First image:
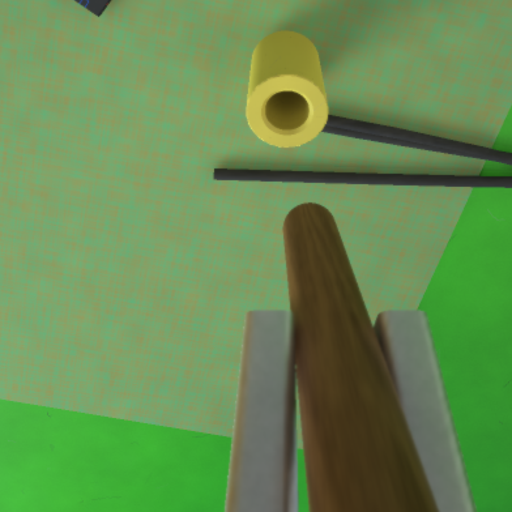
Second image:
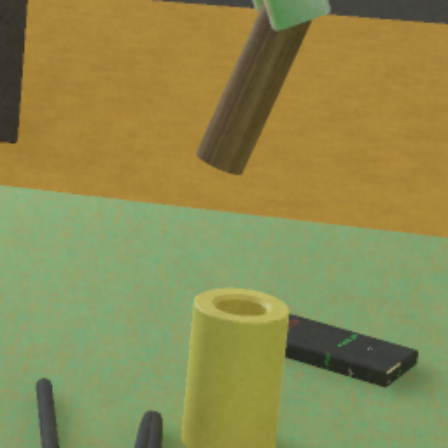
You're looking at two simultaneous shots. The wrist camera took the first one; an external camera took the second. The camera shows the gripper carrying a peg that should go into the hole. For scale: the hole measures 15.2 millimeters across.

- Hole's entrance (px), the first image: (287, 112)
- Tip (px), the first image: (309, 228)
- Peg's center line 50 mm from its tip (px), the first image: (333, 337)
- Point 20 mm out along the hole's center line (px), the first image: (288, 143)
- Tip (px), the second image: (219, 163)
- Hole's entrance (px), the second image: (241, 304)
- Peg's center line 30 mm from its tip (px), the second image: (262, 68)
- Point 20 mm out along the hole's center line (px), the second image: (248, 239)
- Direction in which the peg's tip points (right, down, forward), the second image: [-0.39, 0.90, 0.18]
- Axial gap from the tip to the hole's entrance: 4.41 cm
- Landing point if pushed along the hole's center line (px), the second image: (205, 310)
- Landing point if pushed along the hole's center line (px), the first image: (302, 142)
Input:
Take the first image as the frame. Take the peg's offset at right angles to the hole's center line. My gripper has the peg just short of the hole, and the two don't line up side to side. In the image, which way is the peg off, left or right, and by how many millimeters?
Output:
Right, 4.5 mm
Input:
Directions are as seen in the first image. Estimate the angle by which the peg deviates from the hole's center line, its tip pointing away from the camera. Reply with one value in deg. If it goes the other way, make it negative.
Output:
18
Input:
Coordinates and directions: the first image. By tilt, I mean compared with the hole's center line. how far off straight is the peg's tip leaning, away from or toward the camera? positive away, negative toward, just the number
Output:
+18°
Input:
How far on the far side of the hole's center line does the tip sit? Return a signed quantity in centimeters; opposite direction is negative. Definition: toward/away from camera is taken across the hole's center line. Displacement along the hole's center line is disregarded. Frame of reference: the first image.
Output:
1.21
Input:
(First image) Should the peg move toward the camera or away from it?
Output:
toward
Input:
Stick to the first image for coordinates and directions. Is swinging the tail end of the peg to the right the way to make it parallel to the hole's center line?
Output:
No
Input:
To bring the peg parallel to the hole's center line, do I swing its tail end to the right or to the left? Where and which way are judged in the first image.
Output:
Left
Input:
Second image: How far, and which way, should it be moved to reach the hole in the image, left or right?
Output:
10.4 mm right
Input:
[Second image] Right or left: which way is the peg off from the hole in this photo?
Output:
It's off to the left.
